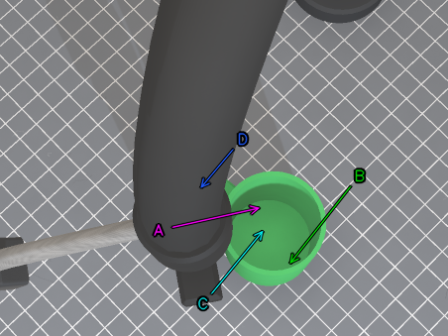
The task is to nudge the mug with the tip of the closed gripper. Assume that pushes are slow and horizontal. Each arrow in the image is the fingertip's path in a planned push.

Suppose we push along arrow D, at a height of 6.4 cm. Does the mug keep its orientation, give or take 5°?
No
